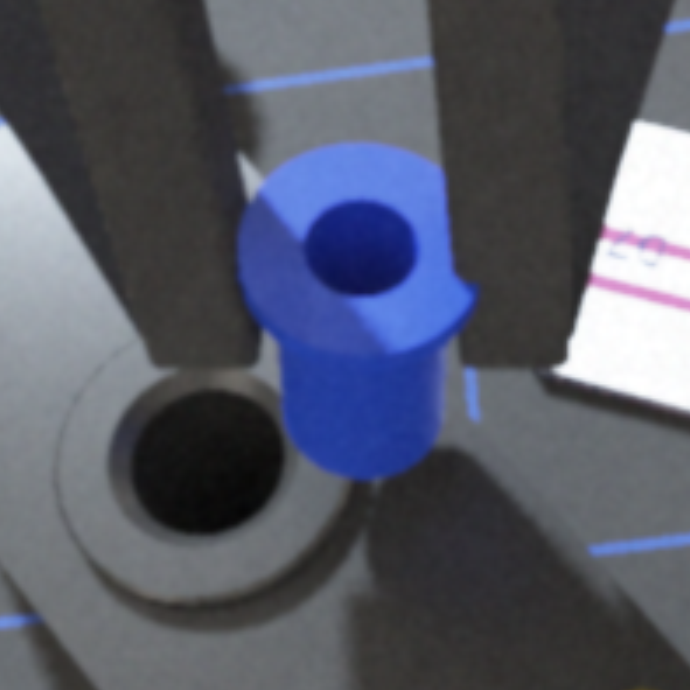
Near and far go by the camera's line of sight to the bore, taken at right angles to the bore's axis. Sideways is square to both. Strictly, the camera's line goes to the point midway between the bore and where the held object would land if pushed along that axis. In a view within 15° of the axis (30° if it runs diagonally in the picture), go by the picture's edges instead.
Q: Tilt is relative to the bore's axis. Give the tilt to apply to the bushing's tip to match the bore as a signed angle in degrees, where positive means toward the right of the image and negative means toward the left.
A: +12.4°
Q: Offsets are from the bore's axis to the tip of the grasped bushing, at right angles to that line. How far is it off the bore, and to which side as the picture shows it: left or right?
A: 11.4 mm to the right
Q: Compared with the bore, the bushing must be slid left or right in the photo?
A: Left
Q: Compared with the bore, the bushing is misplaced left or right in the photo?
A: Right
